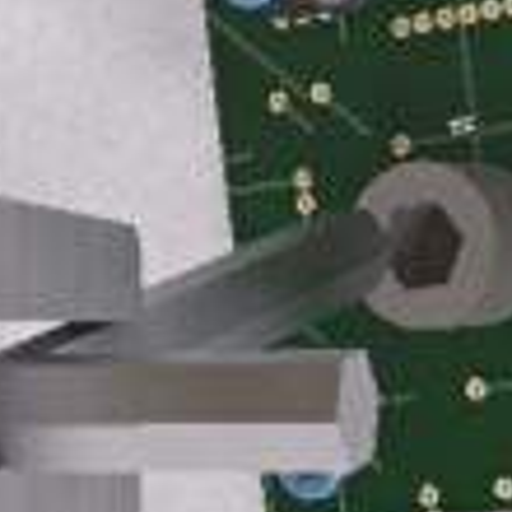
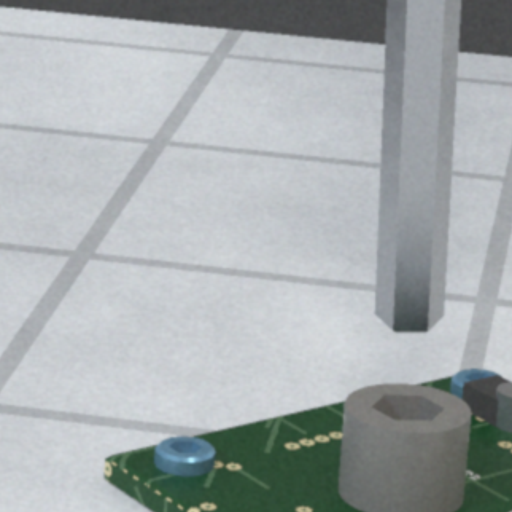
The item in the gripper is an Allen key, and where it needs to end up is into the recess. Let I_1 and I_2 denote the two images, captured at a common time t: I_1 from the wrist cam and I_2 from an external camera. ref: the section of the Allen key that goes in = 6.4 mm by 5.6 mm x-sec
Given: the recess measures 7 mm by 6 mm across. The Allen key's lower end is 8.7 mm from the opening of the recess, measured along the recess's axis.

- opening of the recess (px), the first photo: (420, 245)
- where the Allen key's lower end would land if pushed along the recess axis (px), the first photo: (412, 248)
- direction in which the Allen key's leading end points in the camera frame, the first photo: [0.38, -0.18, 0.91]
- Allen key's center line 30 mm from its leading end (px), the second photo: (422, 28)
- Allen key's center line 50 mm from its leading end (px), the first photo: (46, 394)
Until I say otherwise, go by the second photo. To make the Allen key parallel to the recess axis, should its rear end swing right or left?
right
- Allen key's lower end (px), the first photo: (352, 249)
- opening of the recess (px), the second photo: (407, 407)
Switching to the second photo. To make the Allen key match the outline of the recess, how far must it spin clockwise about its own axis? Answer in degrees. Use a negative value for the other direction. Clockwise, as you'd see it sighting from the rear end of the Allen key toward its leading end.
-7
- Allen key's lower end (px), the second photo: (409, 318)
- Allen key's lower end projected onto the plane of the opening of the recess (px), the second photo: (402, 405)
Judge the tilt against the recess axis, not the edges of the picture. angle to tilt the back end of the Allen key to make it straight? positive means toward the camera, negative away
-13°
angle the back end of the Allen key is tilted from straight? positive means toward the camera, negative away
+13°
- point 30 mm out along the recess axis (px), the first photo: (196, 249)
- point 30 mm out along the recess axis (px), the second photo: (433, 98)
